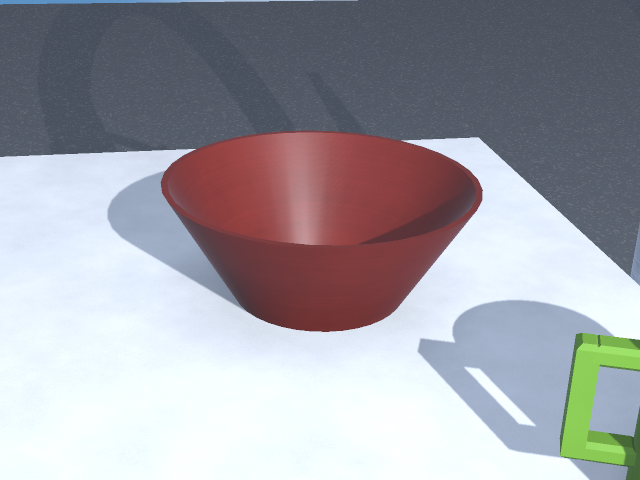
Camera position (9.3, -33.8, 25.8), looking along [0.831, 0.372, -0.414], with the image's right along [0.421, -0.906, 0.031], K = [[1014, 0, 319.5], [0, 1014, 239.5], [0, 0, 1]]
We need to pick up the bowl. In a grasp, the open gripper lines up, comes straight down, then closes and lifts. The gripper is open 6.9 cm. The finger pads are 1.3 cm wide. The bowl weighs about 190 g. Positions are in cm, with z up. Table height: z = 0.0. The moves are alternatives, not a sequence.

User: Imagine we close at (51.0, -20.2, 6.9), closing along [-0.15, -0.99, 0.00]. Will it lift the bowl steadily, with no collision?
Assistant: No

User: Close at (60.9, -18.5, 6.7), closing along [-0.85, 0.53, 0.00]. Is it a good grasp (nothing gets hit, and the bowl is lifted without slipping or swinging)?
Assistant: No.
